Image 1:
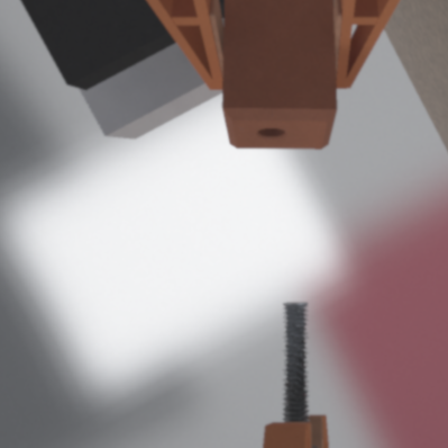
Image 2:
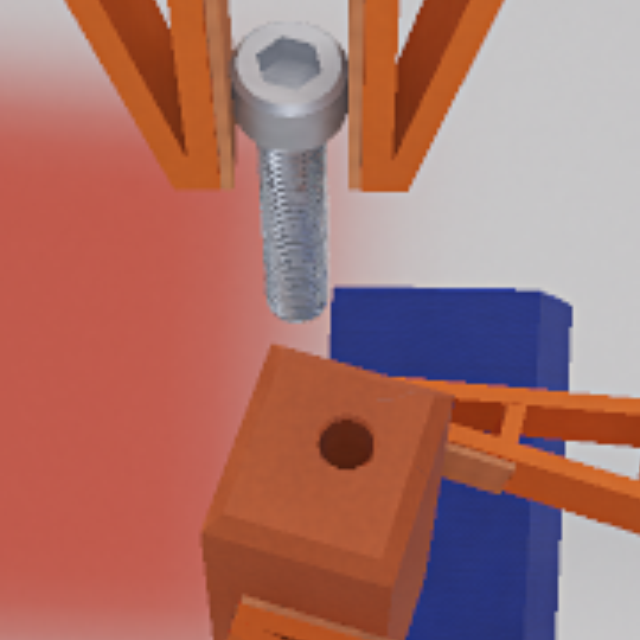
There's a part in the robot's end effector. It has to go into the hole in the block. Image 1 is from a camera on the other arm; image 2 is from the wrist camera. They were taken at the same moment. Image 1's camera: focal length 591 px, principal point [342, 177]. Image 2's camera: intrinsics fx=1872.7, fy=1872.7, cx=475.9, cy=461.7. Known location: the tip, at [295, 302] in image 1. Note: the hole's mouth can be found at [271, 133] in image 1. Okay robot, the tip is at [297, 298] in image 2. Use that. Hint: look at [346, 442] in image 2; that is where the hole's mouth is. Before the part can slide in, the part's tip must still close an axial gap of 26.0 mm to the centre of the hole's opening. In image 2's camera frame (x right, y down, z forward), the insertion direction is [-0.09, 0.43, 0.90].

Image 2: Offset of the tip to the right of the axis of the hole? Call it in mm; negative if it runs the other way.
-4
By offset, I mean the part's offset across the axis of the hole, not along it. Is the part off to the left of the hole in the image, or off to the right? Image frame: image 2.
It's off to the left.
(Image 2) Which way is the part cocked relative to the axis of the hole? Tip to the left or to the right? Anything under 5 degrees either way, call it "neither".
neither
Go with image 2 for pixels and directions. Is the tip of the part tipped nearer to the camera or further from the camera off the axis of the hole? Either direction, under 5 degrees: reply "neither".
neither
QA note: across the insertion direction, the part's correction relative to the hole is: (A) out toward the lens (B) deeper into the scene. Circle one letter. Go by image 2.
B
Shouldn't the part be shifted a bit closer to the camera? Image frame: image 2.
No
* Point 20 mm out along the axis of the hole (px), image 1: [271, 260]
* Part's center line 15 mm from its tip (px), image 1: [295, 410]
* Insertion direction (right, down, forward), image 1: [-0.04, -0.95, 0.30]
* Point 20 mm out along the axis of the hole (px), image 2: [353, 311]
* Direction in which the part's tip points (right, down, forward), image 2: [-0.07, 0.44, 0.90]
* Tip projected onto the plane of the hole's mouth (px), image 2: [297, 472]
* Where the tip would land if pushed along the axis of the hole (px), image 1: [293, 140]
